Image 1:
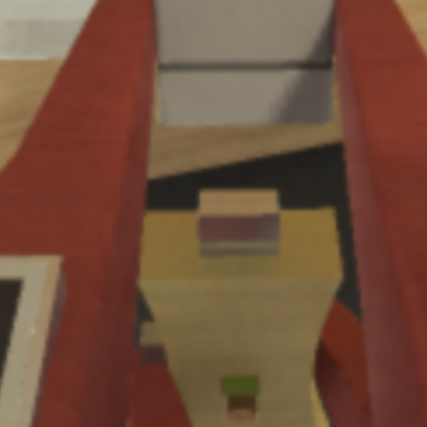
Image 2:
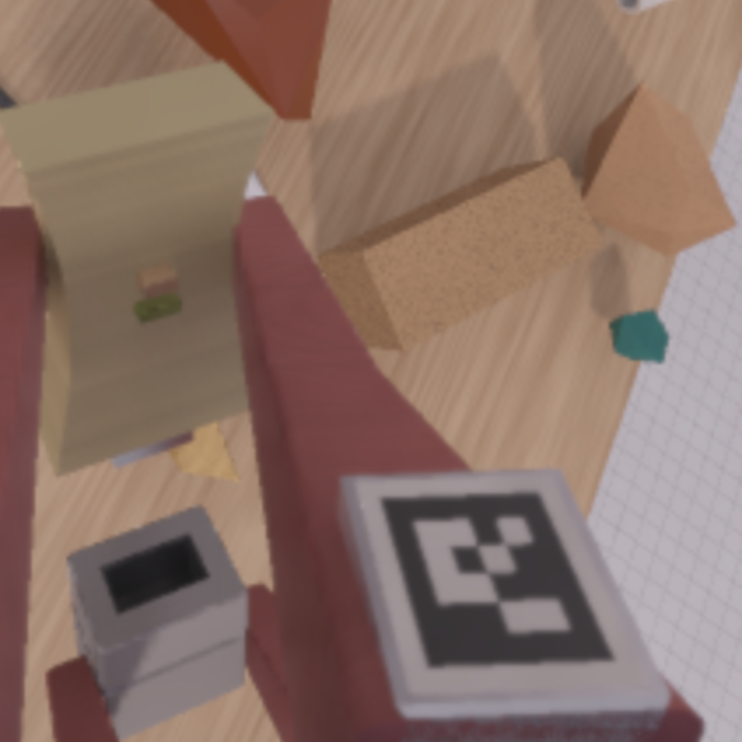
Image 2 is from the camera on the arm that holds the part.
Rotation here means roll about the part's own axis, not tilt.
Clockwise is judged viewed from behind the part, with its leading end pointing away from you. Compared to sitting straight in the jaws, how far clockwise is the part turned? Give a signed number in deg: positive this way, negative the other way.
-20

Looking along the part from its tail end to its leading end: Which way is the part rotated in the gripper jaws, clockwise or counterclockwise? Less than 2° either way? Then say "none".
Counterclockwise

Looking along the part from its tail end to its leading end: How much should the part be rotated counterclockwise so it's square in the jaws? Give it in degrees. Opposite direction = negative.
-20

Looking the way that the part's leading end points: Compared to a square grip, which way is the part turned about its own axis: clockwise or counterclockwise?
Counterclockwise
